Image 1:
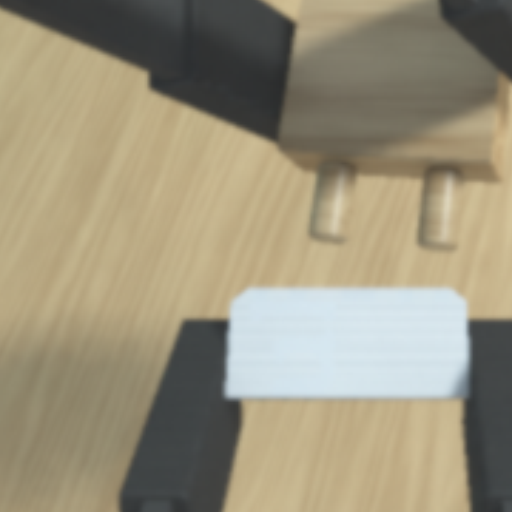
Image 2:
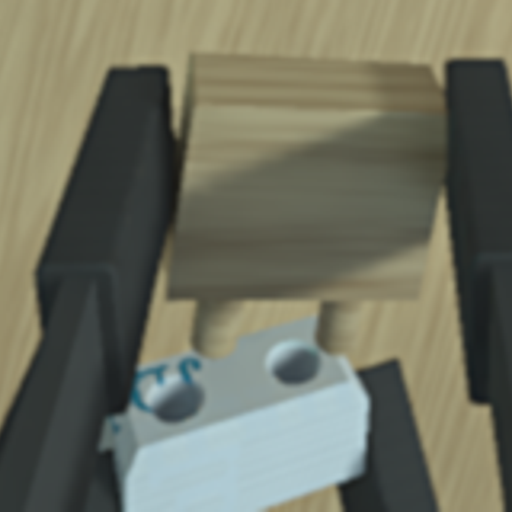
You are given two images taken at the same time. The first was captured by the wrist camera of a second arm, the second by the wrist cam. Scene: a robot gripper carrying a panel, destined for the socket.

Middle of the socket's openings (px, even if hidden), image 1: [352, 294]
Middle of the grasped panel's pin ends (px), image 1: [381, 244]
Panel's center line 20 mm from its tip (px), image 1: [395, 126]
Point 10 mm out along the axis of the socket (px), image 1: [353, 232]
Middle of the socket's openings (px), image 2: [236, 380]
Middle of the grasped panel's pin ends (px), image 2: [275, 343]
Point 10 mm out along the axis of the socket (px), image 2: [238, 324]
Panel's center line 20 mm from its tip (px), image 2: [296, 224]
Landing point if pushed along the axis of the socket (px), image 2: [272, 384]
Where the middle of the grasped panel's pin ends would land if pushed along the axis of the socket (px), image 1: [381, 291]

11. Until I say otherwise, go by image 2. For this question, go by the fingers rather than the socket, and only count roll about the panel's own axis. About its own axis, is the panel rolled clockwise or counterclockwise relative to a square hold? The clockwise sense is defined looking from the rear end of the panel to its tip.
Counterclockwise

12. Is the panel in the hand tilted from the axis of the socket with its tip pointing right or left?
Left

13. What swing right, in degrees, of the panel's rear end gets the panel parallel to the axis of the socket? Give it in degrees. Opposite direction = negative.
-6

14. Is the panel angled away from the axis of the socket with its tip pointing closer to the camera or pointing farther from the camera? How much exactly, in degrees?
2° closer

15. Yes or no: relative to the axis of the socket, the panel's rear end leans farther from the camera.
Yes

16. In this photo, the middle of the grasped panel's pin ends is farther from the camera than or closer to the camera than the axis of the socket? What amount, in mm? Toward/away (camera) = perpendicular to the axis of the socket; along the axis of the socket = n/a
1 mm closer

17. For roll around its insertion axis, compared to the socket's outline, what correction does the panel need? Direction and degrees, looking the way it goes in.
Counterclockwise 13°

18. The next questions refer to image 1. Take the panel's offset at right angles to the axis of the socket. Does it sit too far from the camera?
No.

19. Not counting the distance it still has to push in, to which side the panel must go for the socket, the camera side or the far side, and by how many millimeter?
To the far side, 3 mm.
